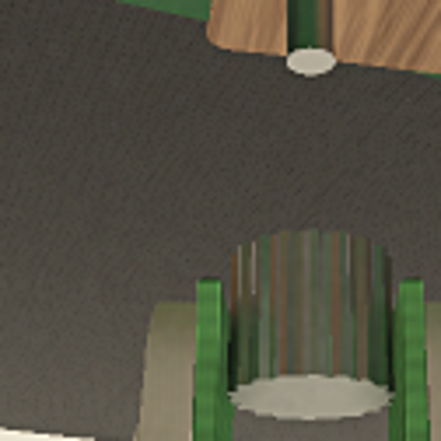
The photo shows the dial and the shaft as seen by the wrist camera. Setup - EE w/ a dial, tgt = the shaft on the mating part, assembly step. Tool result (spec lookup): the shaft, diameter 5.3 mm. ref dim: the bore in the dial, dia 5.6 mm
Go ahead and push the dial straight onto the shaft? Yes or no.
Yes. It's lined up and straight, so push it straight on.

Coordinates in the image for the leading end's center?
(311, 262)

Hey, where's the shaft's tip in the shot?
(310, 61)

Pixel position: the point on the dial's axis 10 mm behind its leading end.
(311, 359)

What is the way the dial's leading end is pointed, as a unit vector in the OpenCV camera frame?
[0.00, -0.94, 0.35]

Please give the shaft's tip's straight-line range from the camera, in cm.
11.6 cm

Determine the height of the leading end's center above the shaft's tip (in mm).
23

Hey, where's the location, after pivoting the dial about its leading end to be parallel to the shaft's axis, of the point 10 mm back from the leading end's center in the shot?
(311, 359)

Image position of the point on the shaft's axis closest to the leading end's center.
(311, 262)

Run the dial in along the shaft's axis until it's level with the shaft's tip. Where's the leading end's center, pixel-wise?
(310, 61)
